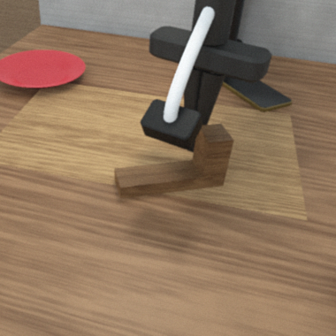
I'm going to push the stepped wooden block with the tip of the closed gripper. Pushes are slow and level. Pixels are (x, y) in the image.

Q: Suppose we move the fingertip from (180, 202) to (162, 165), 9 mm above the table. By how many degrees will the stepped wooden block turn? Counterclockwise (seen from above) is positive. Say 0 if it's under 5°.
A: -43
